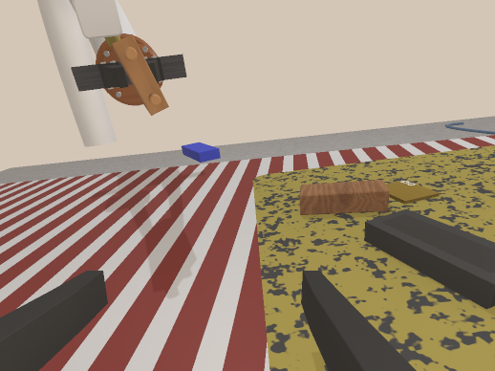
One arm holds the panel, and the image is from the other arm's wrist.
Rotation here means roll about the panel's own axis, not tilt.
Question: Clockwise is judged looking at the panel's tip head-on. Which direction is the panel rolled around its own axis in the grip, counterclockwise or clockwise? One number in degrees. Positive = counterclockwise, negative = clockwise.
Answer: 16
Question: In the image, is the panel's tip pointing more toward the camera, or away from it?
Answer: Toward
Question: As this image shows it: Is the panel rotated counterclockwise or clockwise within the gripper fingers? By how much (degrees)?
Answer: Counterclockwise, 16°
